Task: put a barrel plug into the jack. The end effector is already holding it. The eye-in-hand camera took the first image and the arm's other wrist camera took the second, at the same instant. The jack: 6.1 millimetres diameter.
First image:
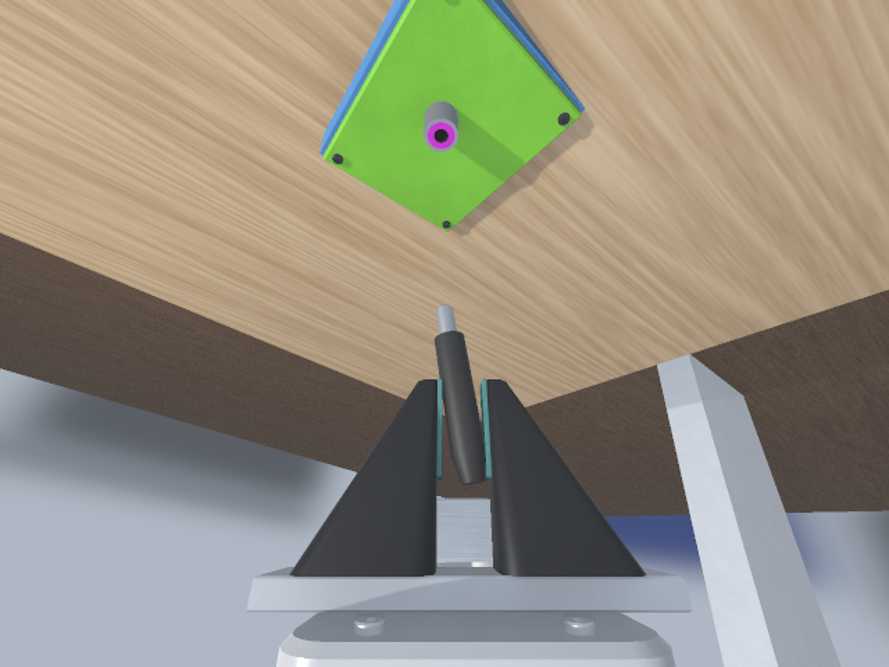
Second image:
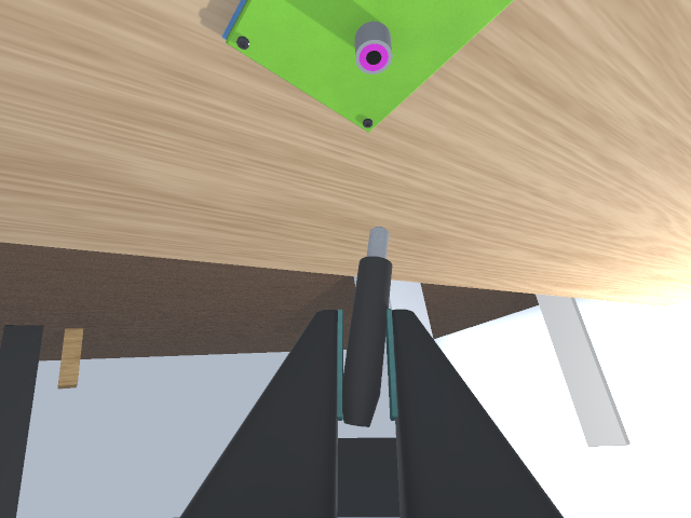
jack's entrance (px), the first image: (441, 136)
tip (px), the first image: (444, 308)
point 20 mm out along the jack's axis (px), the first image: (440, 167)
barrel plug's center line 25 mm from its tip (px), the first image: (456, 381)
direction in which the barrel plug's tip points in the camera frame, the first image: [-0.14, -0.87, 0.48]
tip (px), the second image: (379, 230)
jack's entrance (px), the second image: (373, 57)
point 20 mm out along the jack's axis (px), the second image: (375, 91)
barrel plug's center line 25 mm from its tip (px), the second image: (370, 312)
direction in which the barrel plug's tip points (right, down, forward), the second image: [0.14, -0.88, 0.46]
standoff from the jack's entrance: 82.7 mm
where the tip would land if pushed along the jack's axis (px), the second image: (370, 50)
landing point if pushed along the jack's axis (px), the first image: (444, 142)
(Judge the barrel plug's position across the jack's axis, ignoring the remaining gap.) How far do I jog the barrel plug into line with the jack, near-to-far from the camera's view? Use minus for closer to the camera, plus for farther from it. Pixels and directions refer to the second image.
+3.0 mm
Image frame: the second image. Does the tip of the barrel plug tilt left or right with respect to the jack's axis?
right
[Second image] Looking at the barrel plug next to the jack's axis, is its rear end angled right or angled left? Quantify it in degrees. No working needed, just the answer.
8 deg left
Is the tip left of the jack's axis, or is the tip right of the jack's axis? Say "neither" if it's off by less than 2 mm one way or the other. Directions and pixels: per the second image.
neither
